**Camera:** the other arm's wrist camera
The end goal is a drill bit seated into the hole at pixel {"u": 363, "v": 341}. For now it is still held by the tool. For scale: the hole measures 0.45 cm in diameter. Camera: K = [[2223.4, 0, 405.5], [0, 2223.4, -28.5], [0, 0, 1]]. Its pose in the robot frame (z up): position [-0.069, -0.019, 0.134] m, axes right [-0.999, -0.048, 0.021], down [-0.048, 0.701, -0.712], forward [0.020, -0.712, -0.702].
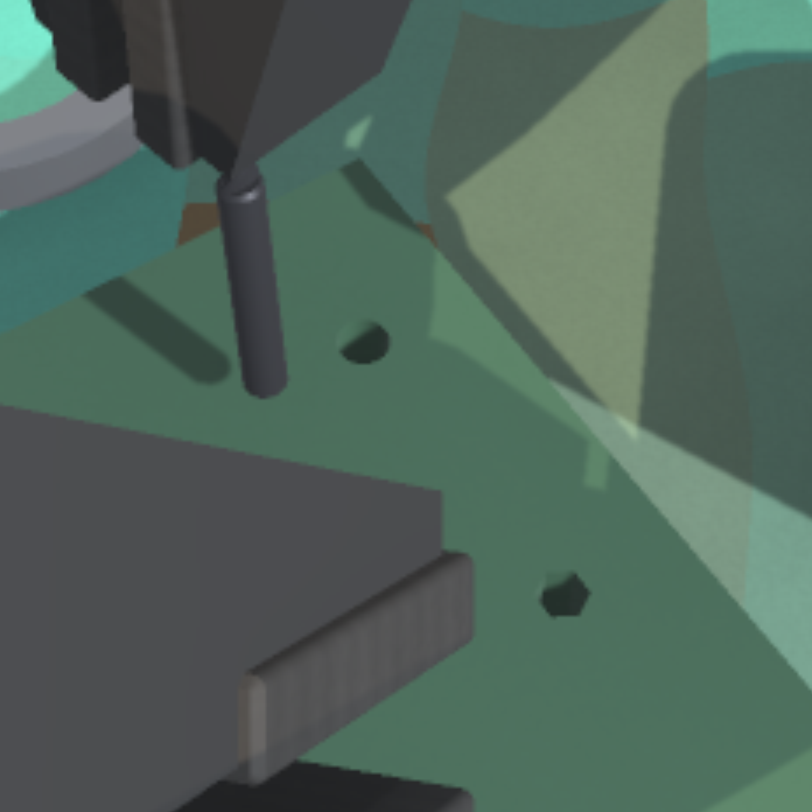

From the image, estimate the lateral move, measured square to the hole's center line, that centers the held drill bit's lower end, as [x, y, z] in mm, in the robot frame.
[-7.4, -7.2, 0.0]
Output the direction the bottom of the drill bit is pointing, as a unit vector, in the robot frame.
[-0.07, 0.06, -1.00]
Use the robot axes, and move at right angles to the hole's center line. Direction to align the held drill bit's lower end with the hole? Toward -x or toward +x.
-x
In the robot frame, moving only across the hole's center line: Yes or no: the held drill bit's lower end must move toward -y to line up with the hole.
yes
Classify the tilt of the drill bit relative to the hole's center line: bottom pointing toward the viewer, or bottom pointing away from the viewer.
toward
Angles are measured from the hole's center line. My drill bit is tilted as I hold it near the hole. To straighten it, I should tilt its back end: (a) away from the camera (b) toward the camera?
b
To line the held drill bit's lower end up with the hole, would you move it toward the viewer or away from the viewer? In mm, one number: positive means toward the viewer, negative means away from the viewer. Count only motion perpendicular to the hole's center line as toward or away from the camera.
-7
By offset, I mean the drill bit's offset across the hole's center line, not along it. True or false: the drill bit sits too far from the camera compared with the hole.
False
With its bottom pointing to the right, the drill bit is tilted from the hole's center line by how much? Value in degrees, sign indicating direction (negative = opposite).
+3
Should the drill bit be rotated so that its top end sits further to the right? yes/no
yes
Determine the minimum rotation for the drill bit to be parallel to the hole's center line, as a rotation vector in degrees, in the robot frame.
[-4, -4, 0]
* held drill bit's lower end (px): x=265, y=383
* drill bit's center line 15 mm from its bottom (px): x=249, y=257
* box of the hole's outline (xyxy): [336, 320, 390, 364]
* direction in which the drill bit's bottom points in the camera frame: [0.04, 0.76, 0.65]
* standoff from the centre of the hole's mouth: 4 mm
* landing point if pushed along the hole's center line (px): x=266, y=409
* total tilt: 5°
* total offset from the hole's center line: 10 mm
